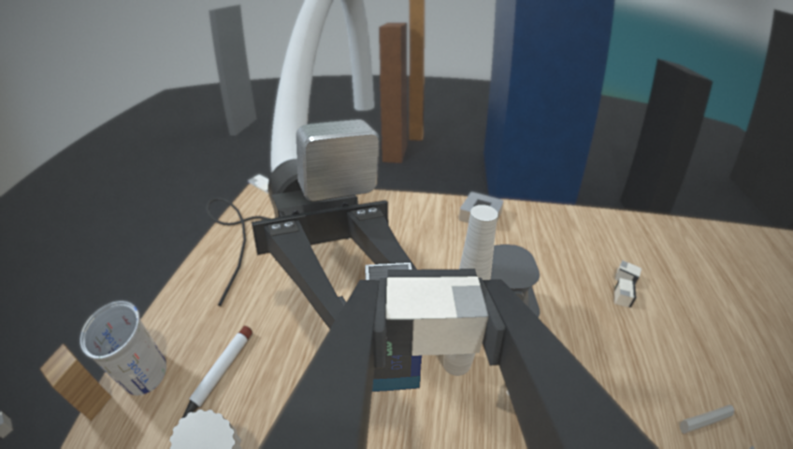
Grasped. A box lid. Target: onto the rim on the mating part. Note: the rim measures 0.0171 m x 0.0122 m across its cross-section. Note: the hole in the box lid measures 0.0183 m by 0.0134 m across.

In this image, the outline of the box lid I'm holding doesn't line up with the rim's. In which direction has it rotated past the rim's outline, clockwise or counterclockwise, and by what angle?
Clockwise, 5°.
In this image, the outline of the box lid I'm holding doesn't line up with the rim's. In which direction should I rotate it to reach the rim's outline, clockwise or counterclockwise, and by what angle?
Counterclockwise, 5°.
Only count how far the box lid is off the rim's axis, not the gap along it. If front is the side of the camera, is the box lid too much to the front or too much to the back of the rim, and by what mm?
Too much to the front, 41 mm.
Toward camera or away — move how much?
41 mm away from the camera.
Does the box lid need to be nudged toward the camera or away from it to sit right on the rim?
Away from it
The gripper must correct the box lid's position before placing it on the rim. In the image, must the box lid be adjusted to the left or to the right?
To the left
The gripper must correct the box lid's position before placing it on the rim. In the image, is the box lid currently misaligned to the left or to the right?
To the right
